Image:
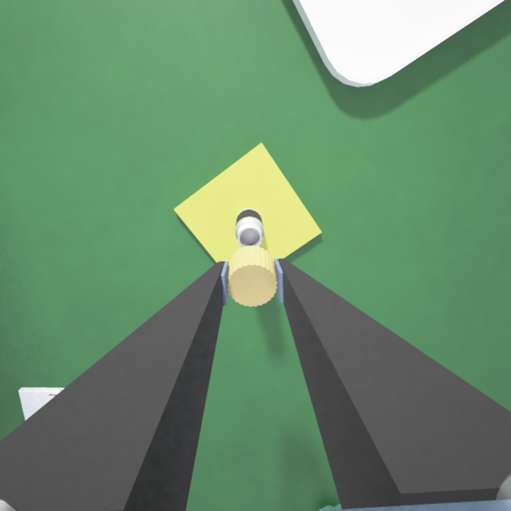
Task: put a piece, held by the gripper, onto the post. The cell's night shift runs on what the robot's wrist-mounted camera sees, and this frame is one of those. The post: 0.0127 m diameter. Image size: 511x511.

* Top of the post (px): (249, 238)
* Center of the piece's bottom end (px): (251, 265)
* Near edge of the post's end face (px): (249, 226)
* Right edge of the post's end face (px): (262, 238)
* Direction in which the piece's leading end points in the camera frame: [-0.03, -0.46, 0.89]
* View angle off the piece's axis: 29 degrees
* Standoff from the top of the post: 2.94 cm
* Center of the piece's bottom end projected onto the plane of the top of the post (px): (250, 246)
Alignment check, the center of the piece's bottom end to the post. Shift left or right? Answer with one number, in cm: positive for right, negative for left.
-0.02
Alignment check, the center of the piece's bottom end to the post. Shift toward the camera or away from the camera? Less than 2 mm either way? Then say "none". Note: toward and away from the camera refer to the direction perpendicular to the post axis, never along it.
Toward
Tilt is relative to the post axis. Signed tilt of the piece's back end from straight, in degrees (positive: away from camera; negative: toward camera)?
+9°
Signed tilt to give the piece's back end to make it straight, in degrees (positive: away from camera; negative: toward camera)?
-9°
